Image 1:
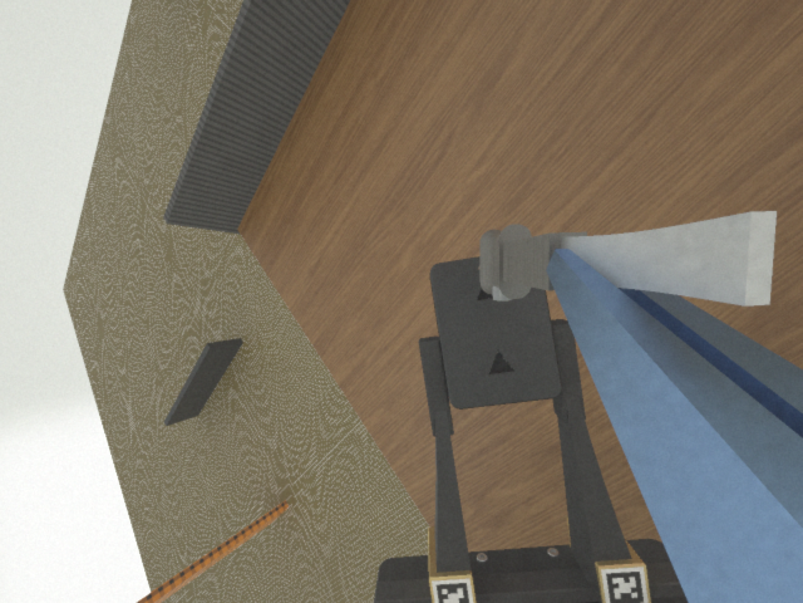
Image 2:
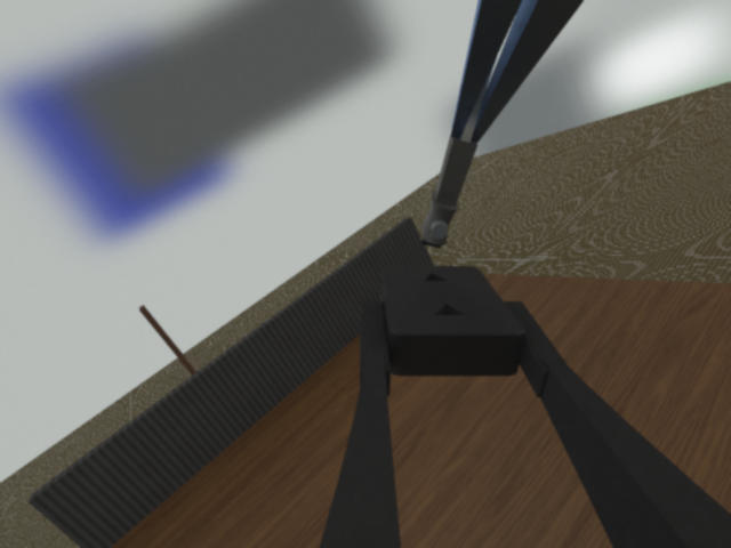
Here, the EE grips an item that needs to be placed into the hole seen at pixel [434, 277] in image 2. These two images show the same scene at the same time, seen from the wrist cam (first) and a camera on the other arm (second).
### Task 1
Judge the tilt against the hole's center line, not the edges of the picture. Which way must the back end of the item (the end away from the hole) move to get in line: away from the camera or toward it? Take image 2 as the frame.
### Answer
Away from the camera
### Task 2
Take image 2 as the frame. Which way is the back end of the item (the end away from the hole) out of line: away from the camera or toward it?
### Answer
Toward it
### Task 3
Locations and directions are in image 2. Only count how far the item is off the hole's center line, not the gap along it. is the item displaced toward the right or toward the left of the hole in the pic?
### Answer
toward the left
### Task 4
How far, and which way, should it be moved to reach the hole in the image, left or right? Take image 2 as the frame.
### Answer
2.7 mm right
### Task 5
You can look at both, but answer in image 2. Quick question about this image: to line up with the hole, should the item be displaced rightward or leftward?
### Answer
It should be displaced rightward.
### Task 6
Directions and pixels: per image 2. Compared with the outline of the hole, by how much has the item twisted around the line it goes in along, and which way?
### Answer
Clockwise, 6°.
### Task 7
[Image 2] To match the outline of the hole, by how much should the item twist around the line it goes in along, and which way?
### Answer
Anticlockwise, 6°.
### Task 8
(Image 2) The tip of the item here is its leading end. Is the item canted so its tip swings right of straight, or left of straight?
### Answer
Left
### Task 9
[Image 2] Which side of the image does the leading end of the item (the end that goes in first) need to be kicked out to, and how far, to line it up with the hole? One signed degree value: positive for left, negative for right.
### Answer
-12°
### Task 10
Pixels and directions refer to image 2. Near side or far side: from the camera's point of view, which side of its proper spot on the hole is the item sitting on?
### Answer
Far side
